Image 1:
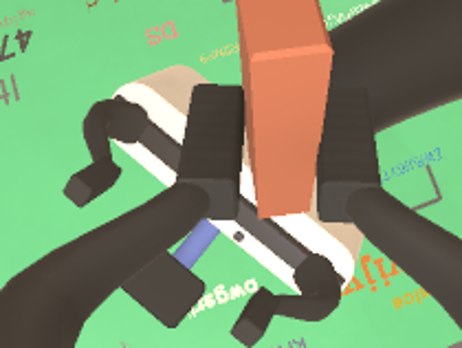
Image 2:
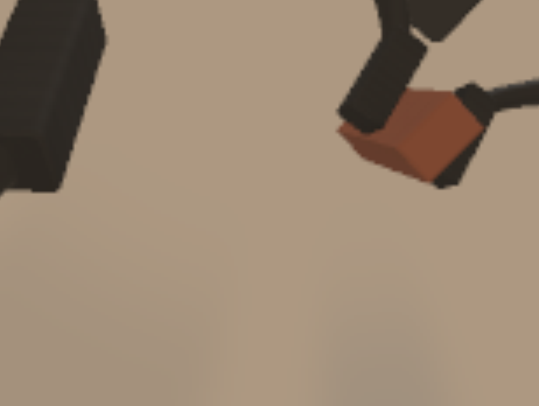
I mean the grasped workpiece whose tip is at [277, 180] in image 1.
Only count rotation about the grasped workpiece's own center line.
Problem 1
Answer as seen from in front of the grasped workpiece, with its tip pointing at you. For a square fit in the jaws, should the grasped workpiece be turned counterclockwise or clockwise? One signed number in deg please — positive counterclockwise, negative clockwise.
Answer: 10.4
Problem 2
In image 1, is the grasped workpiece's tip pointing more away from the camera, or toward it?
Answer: Away
